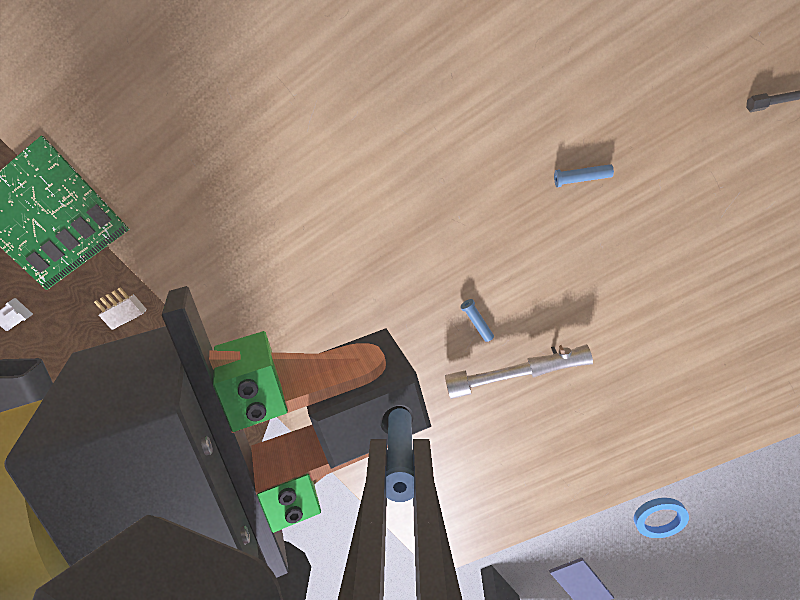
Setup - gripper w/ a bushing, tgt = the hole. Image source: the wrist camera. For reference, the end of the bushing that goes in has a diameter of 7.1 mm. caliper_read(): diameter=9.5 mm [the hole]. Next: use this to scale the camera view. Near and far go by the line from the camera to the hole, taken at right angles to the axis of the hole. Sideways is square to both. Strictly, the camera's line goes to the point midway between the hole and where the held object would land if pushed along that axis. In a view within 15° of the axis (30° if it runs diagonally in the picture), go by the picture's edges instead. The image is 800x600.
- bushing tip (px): x=399, y=418
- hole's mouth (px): x=397, y=420
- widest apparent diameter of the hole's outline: 30 px
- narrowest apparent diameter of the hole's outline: 24 px
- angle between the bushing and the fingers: 0°
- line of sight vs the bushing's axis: 34°
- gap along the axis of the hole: 2.9 mm
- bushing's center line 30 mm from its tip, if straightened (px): x=434, y=483
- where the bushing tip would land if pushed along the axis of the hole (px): x=397, y=413
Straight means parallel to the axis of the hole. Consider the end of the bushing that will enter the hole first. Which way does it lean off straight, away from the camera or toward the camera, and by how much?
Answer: Away from the camera, 7°
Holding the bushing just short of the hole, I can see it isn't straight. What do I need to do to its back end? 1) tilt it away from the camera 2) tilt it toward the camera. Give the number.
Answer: 1
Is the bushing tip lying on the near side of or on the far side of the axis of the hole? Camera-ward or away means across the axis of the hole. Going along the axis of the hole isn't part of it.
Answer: near side
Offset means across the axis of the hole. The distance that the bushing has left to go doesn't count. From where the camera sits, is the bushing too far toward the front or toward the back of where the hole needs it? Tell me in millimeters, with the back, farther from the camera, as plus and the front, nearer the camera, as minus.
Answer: -2.4 mm
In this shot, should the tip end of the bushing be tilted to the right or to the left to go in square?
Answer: It should be tilted to the left.
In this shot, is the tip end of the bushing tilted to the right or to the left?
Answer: It's tilted to the right.
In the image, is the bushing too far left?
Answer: No
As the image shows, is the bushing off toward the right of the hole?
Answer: Yes
